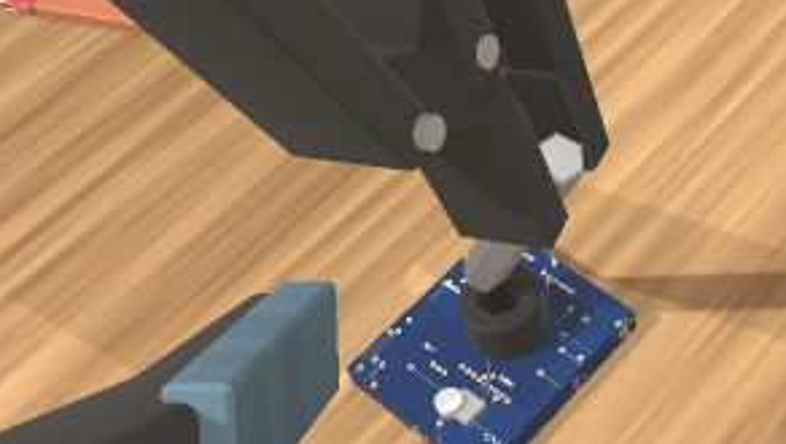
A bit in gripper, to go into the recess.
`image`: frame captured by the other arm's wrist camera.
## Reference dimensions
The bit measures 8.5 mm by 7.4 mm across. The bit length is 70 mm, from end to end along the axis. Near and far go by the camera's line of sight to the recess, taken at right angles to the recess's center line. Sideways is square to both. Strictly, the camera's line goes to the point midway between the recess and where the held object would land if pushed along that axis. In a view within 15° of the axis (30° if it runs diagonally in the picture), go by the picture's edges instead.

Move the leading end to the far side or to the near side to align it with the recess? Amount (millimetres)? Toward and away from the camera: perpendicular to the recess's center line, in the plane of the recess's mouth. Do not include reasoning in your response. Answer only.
Near side, 4.0 mm
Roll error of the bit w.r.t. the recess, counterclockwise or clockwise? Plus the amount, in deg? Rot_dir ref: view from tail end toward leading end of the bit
Counterclockwise, 19°
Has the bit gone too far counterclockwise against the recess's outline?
Yes
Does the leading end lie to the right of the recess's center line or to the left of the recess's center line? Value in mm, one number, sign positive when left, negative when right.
1.4
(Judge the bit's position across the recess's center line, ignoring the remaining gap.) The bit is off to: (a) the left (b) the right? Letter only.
a
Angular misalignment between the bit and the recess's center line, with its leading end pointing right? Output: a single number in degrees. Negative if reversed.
-13
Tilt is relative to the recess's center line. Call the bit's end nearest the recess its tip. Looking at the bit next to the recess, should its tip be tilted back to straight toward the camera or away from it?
Its tip should be tilted back toward the camera.
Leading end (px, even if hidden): (483, 272)
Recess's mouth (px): (499, 295)
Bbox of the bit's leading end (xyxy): [466, 255, 500, 289]
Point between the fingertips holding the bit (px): (536, 188)
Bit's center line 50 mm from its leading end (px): (533, 197)
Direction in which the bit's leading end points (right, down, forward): [-0.31, 0.34, 0.89]
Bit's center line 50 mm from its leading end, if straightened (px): (425, 105)
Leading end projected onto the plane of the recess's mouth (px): (486, 282)
